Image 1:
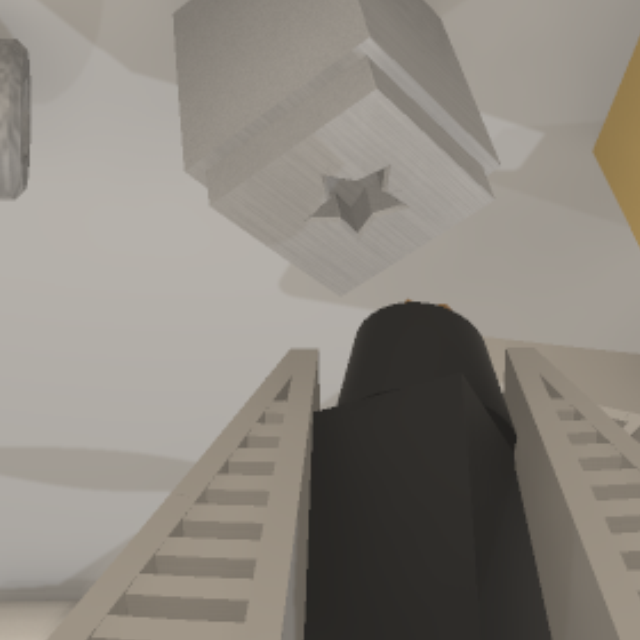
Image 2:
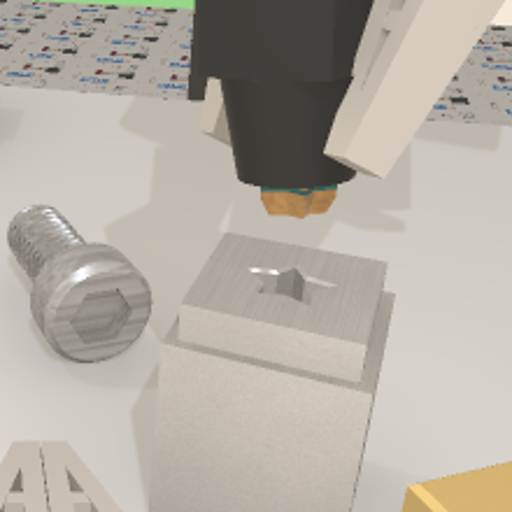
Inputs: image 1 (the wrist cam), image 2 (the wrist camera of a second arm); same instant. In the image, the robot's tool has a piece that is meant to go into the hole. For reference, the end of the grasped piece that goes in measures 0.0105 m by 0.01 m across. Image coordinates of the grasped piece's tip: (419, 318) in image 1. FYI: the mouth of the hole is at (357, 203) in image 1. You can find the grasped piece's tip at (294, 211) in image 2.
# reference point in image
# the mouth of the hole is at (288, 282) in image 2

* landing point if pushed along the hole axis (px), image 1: (394, 228)
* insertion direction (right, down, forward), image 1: [-0.19, -0.65, 0.74]
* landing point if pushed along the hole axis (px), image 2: (281, 305)

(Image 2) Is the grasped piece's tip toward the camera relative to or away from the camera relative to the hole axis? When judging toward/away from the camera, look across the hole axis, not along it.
toward

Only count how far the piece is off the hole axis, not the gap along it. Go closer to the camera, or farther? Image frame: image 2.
Farther.
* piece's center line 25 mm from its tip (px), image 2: (301, 35)

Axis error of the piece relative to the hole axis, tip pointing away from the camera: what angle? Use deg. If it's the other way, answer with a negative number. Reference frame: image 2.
-9.8

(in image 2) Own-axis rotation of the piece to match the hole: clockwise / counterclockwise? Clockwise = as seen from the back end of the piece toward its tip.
counterclockwise

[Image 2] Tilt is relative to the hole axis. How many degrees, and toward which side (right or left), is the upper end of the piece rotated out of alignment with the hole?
5.4° to the left

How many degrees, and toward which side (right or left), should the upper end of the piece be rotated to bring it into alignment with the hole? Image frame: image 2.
5.4° to the right
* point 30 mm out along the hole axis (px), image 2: (313, 100)
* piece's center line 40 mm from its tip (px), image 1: (432, 612)
